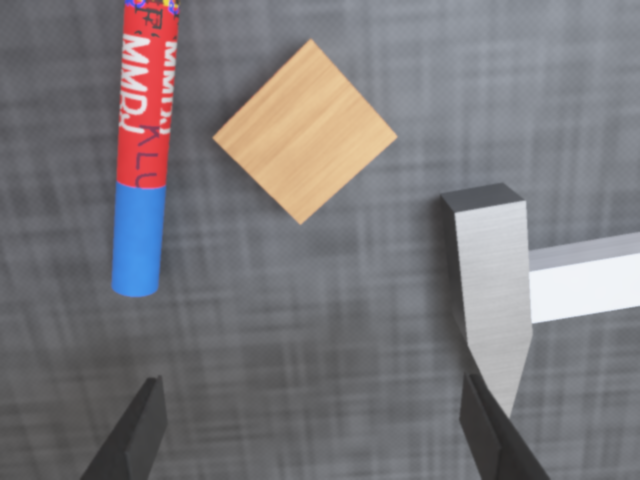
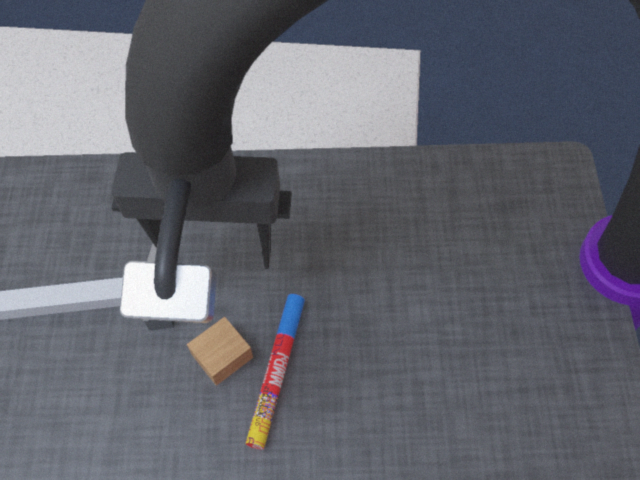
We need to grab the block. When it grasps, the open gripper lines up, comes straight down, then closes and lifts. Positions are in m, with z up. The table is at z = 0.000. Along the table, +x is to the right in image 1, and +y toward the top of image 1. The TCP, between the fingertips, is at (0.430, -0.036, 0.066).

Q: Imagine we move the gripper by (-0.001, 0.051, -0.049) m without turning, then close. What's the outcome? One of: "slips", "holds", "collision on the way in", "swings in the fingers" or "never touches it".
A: slips
